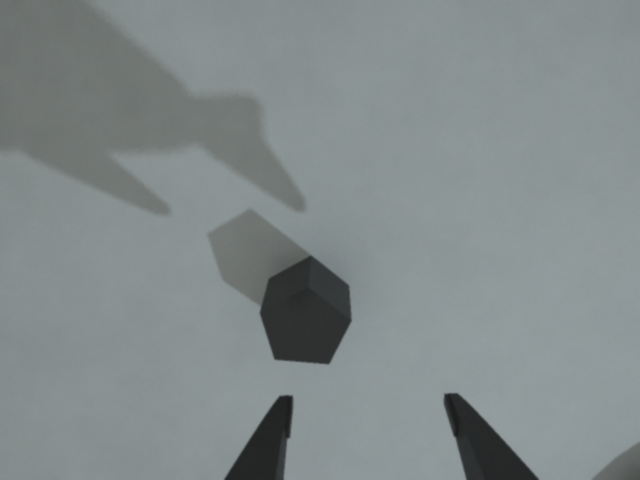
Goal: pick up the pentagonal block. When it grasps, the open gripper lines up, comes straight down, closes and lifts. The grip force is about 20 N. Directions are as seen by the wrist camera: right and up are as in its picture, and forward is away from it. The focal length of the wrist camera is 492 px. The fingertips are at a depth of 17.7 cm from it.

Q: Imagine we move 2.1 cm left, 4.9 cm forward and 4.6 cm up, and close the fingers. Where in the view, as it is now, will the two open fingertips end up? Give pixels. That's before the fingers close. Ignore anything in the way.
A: (254, 266) and (371, 263)

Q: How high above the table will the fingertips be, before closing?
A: 0.7 cm

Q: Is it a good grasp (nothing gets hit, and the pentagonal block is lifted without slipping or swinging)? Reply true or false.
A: false

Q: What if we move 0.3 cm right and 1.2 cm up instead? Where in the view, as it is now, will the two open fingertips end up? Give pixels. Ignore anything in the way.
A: (302, 366) and (452, 364)

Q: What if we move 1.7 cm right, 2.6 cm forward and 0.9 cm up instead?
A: (338, 356) and (469, 354)

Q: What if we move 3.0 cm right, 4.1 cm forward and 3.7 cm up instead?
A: (365, 286) and (487, 284)

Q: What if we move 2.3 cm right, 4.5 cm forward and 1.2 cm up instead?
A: (349, 341) and (469, 339)

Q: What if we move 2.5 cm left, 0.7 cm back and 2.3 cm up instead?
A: (220, 339) and (375, 336)

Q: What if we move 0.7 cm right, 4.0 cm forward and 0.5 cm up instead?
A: (313, 359) and (436, 357)

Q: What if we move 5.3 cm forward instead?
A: (299, 362) and (414, 360)

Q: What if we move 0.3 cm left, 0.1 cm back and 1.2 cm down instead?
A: (285, 432) and (435, 431)
